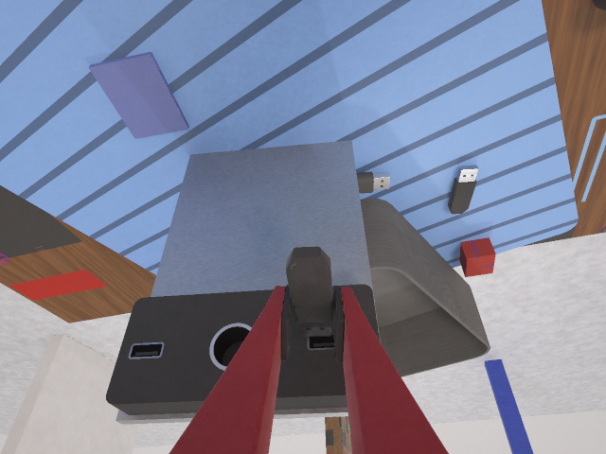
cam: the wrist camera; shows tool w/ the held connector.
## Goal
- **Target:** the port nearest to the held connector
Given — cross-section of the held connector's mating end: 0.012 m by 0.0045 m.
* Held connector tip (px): (316, 331)
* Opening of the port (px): (325, 341)
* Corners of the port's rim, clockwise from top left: (309, 336), (340, 334), (341, 347), (309, 348)
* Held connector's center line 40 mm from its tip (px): (308, 265)
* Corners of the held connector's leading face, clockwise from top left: (301, 327), (331, 326), (331, 336), (301, 336)
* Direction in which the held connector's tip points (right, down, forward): [0.09, 0.73, 0.67]
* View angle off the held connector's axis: 32°
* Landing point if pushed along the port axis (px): (316, 333)
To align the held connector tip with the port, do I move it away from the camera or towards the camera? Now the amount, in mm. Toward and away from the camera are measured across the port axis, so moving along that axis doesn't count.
Towards, 4 mm
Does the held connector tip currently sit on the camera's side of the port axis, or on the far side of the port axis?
Far side
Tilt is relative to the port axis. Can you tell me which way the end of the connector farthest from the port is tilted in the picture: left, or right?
Right
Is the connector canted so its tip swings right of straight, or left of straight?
Left
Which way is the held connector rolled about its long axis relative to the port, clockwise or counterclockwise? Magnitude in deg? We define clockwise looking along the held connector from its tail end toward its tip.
Clockwise, 2°
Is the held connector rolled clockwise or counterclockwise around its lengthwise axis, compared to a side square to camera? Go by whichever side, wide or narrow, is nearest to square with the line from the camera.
Clockwise
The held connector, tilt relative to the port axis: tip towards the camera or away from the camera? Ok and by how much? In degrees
Towards, 7°
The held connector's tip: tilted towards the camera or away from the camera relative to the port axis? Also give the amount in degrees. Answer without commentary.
Towards, 7°
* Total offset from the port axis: 5 mm
